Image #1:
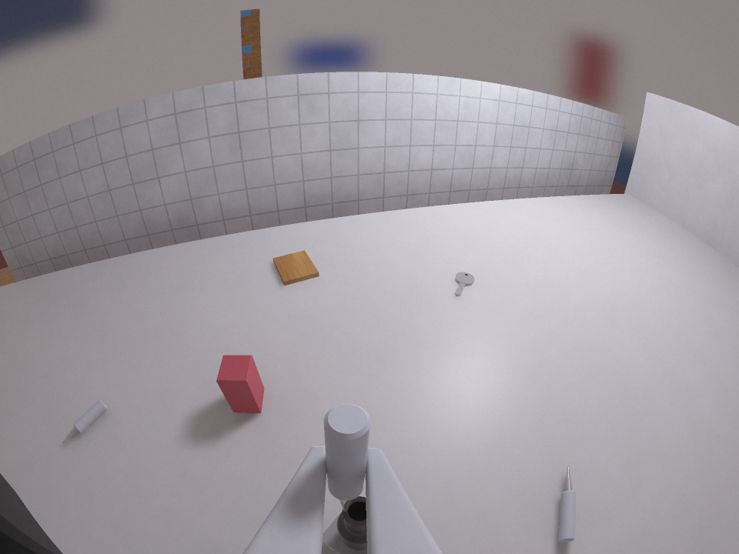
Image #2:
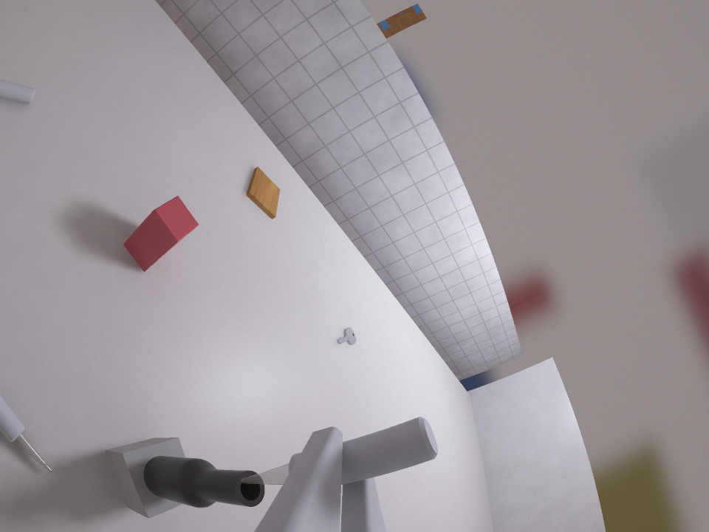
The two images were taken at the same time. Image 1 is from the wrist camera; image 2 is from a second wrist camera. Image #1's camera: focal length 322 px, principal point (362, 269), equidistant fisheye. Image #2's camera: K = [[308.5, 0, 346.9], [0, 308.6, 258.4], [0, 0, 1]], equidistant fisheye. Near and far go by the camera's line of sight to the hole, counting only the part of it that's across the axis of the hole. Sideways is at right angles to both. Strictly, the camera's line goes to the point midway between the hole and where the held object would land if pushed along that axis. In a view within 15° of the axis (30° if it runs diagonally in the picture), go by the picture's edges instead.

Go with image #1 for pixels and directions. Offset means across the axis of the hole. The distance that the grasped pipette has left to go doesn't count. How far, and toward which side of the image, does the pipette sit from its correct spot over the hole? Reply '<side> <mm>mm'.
left 5.2mm
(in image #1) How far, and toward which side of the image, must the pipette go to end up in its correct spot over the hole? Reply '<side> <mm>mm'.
right 5.2mm
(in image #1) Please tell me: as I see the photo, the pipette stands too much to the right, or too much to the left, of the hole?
Too much to the left
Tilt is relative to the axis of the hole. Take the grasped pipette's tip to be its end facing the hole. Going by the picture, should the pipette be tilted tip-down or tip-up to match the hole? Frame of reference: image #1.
tip-up
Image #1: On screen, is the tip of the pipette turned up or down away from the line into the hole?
down
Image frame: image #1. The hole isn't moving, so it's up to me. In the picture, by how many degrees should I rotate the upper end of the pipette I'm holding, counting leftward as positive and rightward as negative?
3°
